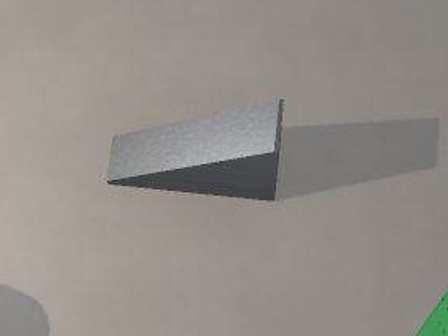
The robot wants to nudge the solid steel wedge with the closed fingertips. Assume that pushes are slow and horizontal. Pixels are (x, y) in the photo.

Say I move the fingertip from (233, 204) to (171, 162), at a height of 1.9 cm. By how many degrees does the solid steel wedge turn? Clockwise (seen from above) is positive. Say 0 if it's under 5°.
13
